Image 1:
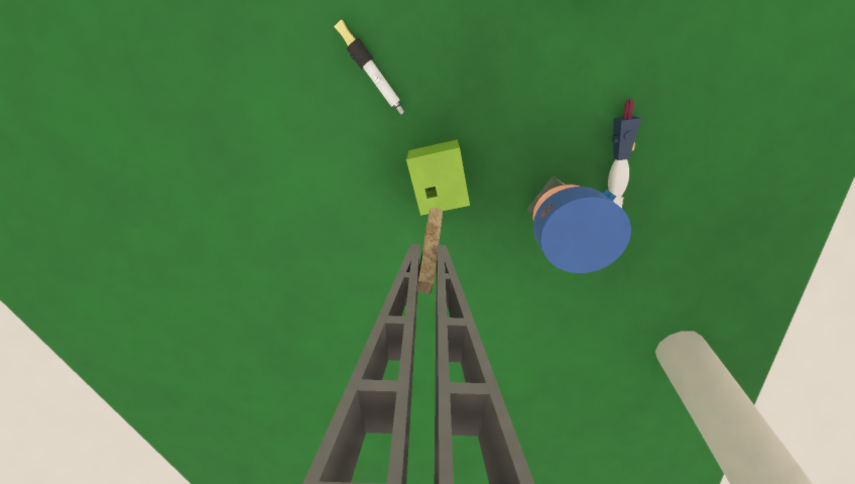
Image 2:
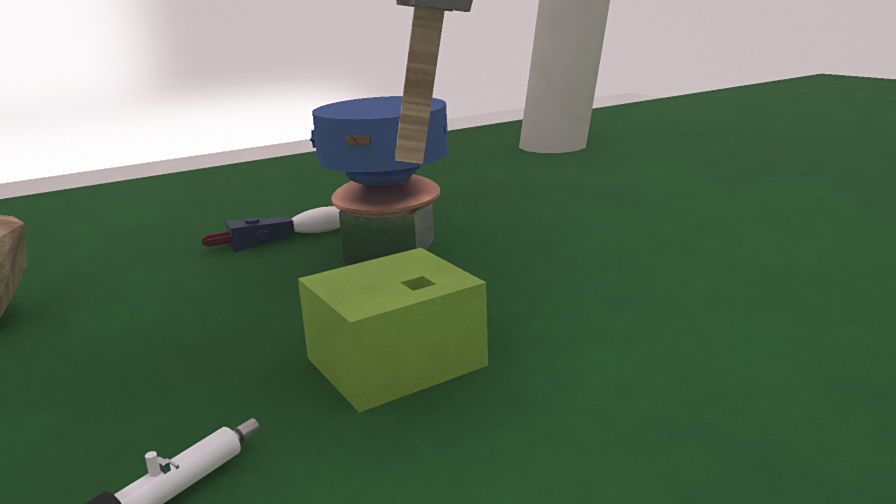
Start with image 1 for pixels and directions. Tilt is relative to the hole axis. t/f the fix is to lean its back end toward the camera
true
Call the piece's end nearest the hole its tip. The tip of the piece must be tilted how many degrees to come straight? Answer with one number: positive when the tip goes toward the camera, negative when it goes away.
-10°
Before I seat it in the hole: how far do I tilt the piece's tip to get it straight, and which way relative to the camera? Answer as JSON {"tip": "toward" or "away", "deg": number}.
{"tip": "away", "deg": 10}
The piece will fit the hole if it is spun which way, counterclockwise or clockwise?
counterclockwise
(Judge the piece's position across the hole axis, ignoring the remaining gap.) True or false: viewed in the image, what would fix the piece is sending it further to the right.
False
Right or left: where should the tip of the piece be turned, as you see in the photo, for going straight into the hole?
left
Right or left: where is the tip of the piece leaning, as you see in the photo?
right
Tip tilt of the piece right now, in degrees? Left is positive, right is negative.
-5°
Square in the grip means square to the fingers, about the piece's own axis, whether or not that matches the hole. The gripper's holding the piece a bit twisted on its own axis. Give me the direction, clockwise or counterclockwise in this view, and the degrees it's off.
Clockwise, 13°
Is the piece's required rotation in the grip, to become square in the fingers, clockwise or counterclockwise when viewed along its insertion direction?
Counterclockwise
